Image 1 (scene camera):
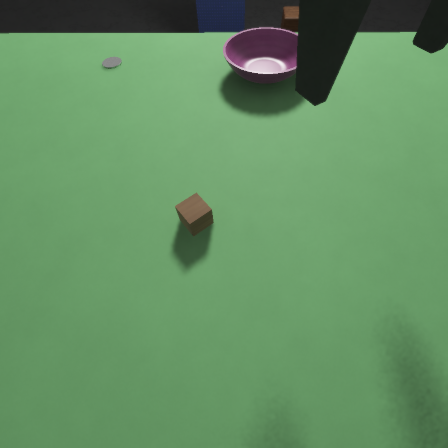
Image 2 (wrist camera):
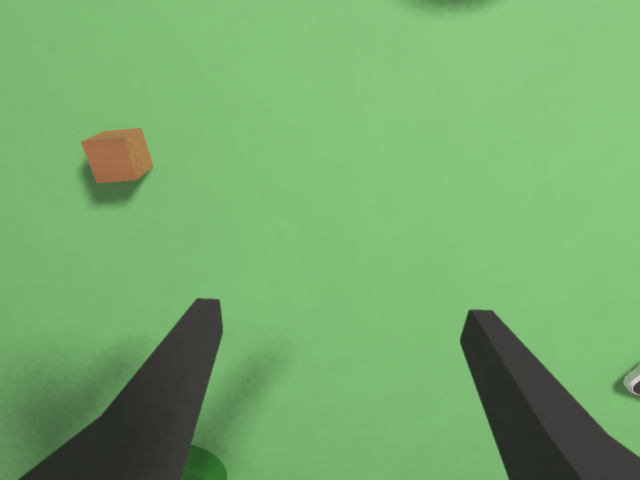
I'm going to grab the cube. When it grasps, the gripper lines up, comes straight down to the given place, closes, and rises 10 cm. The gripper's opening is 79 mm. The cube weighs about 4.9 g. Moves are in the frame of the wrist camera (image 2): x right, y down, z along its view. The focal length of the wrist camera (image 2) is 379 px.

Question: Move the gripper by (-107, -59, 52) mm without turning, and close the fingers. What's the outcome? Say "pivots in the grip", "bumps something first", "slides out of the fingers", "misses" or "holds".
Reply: misses

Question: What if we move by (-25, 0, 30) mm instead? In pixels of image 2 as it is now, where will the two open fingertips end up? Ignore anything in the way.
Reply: (179, 300) and (374, 308)

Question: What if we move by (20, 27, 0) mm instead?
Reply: (282, 398) and (524, 407)

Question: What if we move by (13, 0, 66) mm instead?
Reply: (282, 288) and (440, 295)

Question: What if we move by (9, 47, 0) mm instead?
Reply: (247, 458) and (490, 467)
